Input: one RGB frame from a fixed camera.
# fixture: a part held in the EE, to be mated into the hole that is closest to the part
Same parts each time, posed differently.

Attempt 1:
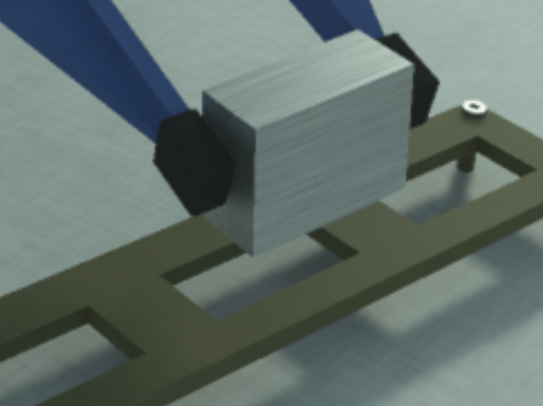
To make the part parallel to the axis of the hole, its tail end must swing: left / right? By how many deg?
4° right
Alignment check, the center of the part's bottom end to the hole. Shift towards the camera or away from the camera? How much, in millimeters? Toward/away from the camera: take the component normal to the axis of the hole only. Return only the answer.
7.3 mm away
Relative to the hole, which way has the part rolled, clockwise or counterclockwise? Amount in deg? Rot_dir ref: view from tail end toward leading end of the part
4° clockwise
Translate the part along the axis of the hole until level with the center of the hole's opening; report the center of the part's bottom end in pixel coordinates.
(294, 287)

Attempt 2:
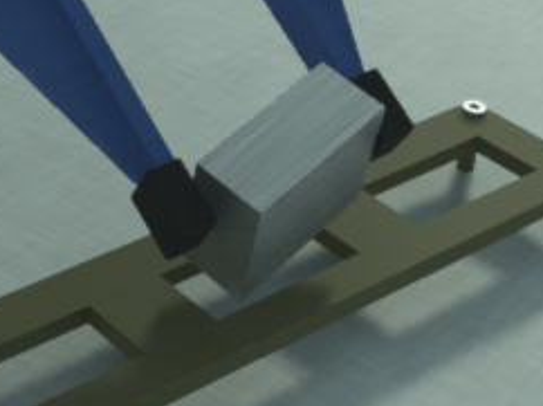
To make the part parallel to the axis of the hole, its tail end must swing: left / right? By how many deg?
5° left
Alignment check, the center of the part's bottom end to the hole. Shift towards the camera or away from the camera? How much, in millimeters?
2.3 mm towards
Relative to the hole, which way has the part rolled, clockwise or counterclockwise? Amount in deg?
9° counterclockwise
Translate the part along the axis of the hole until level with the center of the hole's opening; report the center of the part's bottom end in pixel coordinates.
(267, 258)
